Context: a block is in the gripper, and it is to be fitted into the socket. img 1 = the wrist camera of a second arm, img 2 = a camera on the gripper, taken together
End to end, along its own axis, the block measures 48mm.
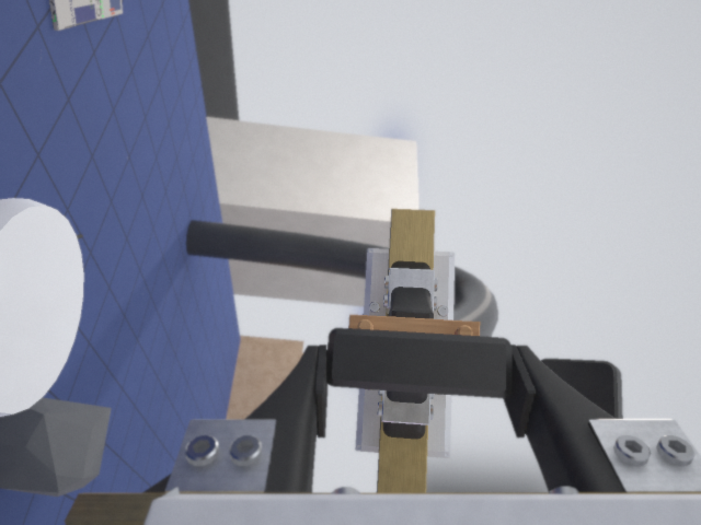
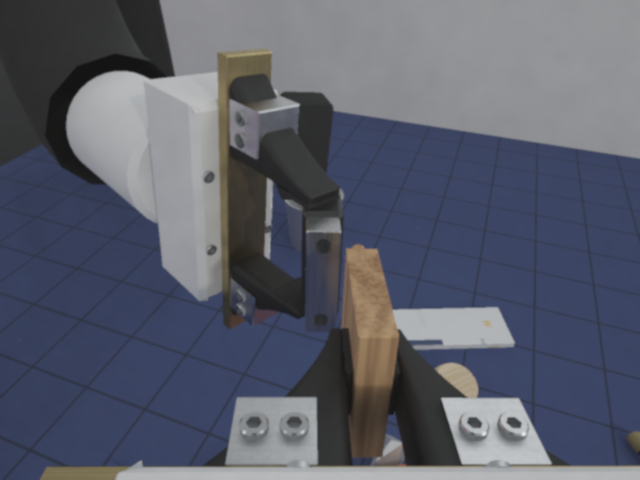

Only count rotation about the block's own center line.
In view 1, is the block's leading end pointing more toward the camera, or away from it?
Toward
